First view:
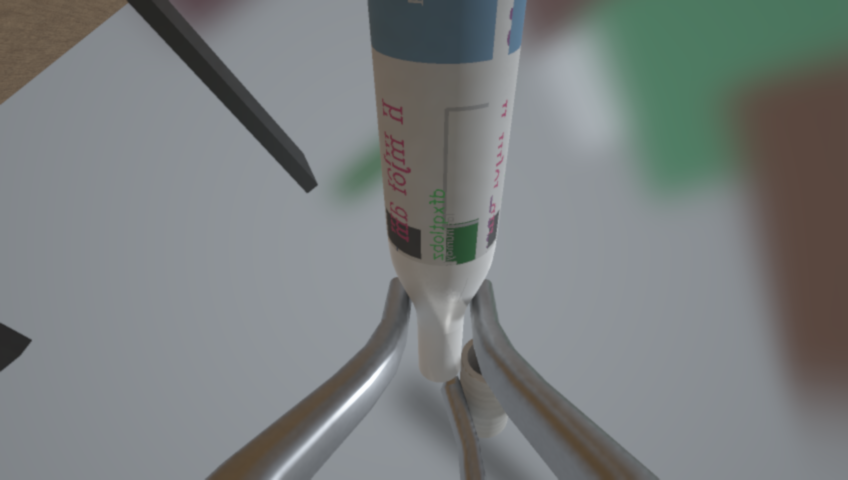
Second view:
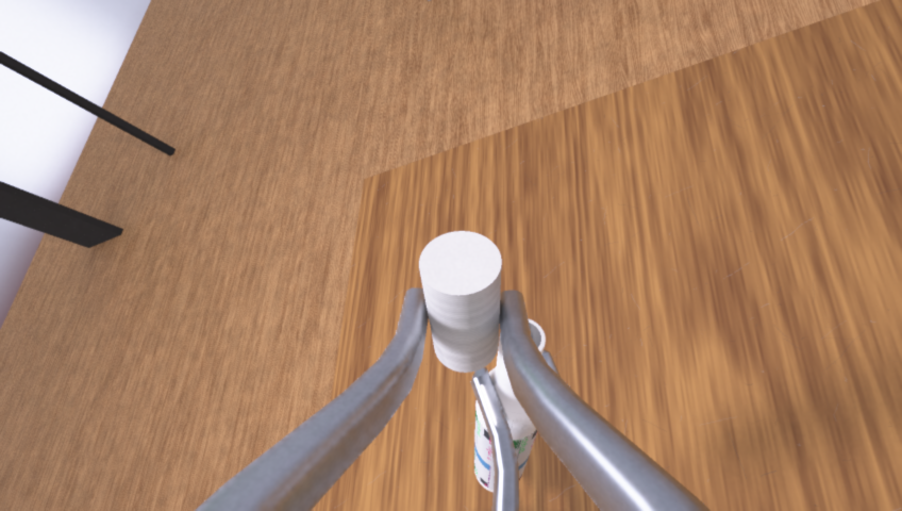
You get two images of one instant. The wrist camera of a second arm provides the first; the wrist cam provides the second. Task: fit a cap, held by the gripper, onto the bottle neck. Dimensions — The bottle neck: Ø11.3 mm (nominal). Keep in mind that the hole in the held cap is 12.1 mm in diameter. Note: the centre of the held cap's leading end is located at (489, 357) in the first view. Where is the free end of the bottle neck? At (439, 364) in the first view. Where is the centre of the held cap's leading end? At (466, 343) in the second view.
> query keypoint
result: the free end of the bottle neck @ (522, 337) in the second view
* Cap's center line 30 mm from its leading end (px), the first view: (483, 411)
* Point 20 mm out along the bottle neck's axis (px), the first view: (438, 404)
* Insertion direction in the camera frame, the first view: [0.00, -0.77, -0.64]
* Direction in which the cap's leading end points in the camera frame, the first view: [-0.03, -0.75, -0.66]
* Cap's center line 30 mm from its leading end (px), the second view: (460, 266)
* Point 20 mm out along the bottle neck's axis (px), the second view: (531, 290)
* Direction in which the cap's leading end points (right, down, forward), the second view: [0.06, 0.63, 0.77]
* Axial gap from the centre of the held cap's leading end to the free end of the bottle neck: 0 mm
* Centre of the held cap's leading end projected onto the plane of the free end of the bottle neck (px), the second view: (466, 343)
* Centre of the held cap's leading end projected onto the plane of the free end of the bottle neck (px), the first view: (489, 356)
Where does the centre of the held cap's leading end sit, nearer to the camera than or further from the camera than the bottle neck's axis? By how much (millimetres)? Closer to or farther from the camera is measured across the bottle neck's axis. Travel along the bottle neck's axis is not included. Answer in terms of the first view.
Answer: Further, 4 mm
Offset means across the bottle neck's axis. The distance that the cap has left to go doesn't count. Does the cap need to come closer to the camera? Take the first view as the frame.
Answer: Yes.
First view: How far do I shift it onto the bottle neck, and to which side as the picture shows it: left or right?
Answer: 13 mm to the left
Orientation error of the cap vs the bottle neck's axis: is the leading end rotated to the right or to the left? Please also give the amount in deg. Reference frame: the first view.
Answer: Left, 1°
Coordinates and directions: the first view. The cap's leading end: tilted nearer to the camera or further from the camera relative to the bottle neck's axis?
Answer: Nearer
